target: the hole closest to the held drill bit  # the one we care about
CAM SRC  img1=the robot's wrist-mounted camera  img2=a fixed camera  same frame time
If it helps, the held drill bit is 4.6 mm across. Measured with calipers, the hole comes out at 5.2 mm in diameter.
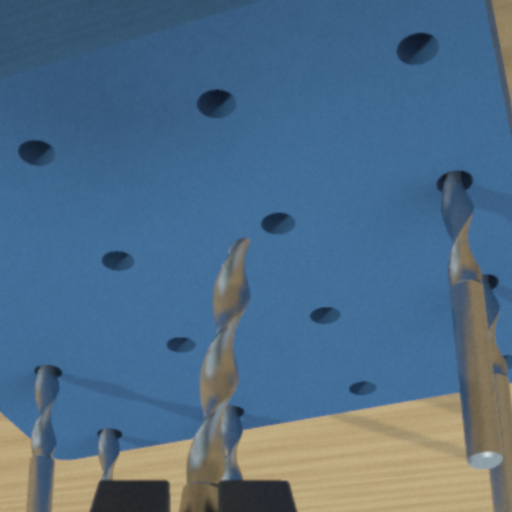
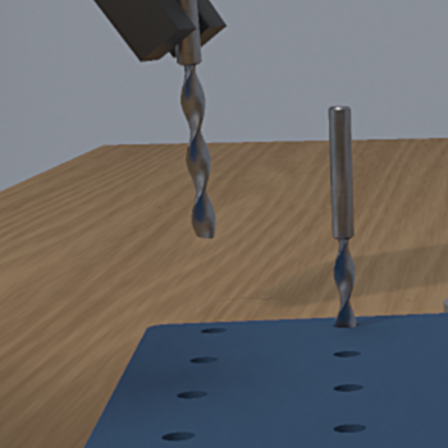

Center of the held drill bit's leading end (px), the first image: [239, 247]
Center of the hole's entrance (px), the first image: [216, 104]
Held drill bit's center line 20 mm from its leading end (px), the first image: [217, 388]
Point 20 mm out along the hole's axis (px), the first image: [217, 228]
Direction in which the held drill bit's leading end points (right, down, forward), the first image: [0.13, -0.91, 0.40]
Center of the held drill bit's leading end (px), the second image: [205, 236]
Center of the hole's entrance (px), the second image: [203, 360]
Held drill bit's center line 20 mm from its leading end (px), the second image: [195, 132]
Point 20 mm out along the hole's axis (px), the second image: [200, 254]
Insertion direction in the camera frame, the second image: [0.02, 1.00, 0.09]
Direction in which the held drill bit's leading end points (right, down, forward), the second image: [0.05, 0.98, 0.22]
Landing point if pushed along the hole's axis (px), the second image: [209, 356]
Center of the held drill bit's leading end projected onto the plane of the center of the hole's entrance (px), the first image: [237, 103]

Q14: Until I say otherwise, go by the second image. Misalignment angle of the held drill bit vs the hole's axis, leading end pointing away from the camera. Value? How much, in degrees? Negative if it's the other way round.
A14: +7

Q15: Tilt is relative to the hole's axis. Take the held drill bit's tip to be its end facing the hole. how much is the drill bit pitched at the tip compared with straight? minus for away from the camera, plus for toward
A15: -7°

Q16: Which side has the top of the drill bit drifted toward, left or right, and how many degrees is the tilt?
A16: Left, 3°

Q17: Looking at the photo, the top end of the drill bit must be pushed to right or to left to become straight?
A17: right

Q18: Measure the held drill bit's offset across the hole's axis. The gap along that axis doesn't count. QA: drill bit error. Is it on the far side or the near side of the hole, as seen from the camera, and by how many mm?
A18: Far side, 2.5 mm

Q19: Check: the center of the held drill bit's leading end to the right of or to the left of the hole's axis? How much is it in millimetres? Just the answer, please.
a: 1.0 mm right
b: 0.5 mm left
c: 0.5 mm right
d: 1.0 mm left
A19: a
